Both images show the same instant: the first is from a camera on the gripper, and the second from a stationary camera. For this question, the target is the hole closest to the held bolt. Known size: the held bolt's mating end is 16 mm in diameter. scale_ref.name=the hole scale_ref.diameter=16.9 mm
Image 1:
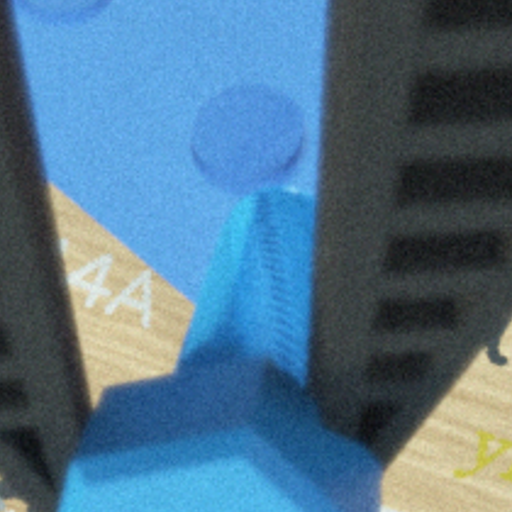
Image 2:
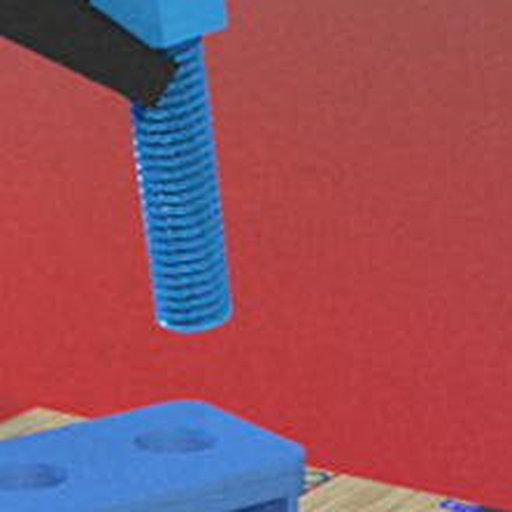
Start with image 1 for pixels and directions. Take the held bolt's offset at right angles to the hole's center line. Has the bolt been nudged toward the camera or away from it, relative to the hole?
Away from it
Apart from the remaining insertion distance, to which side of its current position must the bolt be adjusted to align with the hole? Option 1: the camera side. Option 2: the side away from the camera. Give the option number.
1
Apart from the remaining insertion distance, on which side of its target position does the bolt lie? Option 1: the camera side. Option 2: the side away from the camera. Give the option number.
2
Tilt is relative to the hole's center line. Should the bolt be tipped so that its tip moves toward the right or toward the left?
Its tip should move toward the left.
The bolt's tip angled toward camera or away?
away
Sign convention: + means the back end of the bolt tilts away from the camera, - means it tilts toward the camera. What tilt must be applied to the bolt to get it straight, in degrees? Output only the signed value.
+6
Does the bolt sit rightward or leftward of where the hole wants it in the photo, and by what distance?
Rightward, 0.8 mm
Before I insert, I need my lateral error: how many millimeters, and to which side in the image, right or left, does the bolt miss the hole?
0.8 mm, right
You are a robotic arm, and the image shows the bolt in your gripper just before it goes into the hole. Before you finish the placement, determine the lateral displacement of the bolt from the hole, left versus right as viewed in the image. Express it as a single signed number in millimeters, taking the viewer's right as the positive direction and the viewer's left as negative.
+0.8 mm
